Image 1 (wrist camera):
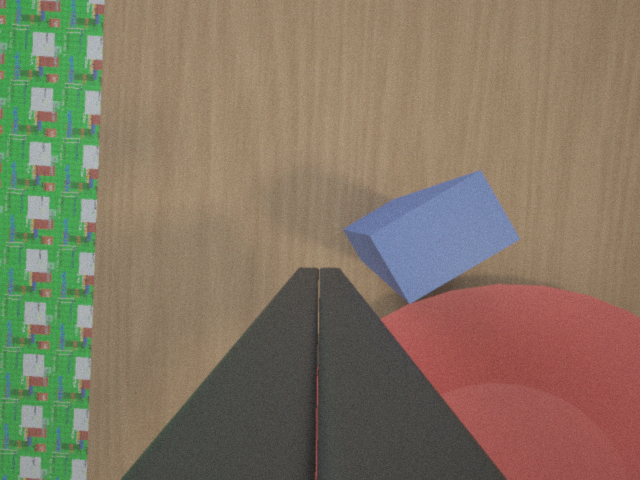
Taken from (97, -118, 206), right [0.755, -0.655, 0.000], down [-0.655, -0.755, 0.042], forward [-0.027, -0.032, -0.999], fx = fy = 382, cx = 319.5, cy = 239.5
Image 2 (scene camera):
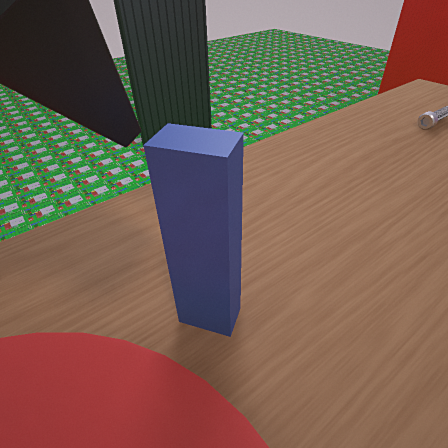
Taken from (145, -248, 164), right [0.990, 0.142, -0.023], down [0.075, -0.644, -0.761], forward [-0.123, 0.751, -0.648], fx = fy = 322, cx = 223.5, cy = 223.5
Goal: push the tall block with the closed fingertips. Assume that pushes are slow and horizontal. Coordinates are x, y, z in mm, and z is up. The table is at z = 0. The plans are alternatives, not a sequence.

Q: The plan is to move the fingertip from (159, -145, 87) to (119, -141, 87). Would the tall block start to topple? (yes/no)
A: yes

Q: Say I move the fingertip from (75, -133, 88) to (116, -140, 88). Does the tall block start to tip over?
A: Yes.

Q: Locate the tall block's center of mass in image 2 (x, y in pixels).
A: (204, 247)
